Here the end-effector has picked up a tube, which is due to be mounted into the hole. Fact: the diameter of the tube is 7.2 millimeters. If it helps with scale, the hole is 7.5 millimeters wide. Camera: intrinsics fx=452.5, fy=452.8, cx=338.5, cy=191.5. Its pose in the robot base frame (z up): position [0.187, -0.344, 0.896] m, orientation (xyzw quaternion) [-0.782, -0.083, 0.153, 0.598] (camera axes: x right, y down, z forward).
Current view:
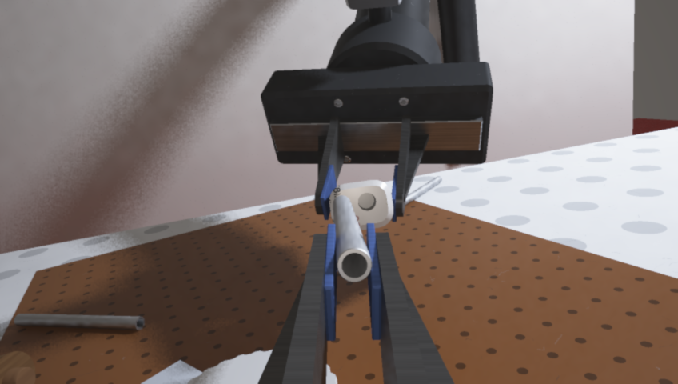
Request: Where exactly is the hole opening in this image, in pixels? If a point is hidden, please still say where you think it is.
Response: (367, 201)
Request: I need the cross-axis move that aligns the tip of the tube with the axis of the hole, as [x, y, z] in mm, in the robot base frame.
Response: [9.8, 3.1, -0.7]
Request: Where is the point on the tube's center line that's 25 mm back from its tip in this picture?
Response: (343, 214)
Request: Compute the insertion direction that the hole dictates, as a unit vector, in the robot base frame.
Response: [-0.31, 0.93, -0.22]
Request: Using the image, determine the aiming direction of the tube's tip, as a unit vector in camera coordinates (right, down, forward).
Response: [-0.02, -0.11, 0.99]
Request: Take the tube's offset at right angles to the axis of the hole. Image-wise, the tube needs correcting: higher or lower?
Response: Higher
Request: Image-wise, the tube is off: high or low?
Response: Low
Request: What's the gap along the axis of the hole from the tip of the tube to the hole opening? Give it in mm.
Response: Can't tell exactly from nearly end-on: about 0 to 20 mm. A side view would help.
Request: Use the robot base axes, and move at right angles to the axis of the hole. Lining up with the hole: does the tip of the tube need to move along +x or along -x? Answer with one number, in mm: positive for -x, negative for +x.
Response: -10
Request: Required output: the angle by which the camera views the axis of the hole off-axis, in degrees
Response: 2.9
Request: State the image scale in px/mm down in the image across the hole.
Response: 2.4
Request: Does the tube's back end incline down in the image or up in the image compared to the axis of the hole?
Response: Down
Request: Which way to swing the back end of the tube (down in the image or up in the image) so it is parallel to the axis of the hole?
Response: Up
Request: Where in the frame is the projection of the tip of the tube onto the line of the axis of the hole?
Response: (367, 202)
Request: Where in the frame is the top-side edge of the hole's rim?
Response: (367, 192)
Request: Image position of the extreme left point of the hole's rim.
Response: (358, 201)
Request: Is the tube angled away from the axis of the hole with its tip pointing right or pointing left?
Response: Left
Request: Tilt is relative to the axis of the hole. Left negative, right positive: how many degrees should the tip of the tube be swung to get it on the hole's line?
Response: 3.1°
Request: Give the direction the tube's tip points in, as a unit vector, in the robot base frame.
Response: [-0.35, 0.93, -0.13]
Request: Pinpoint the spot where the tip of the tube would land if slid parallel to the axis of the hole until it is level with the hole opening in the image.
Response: (342, 203)
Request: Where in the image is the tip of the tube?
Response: (341, 204)
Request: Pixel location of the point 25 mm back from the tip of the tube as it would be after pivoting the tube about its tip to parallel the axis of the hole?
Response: (339, 207)
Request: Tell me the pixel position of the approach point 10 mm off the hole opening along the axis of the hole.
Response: (367, 202)
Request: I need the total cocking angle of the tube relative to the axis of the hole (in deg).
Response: 6.0
